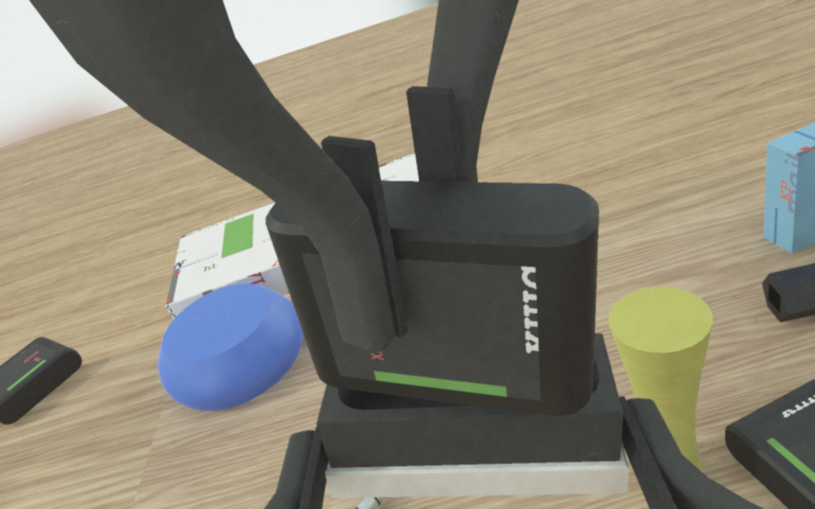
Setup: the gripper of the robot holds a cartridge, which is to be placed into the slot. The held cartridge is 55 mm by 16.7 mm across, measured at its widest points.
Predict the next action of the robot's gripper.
Swing the cartridge's tail end 3° away from the camera, pivoting on its leading end. Twist it 12° counterclockwise, as seen from its tail end. Shift the cartridge 3.1 mm right and 7.2 mm away from the camera. Then guide it straight in.
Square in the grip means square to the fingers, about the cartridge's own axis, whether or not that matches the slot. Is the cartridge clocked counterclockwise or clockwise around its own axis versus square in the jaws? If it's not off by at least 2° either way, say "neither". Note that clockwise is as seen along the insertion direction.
Counterclockwise
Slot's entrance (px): (464, 375)
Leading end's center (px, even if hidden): (448, 372)
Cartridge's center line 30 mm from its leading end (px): (428, 251)
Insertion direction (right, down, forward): [0.14, 0.82, 0.55]
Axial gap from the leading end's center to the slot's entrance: 8.5 mm
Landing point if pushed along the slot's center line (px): (453, 402)
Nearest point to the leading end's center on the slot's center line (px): (460, 346)
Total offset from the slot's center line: 7.8 mm
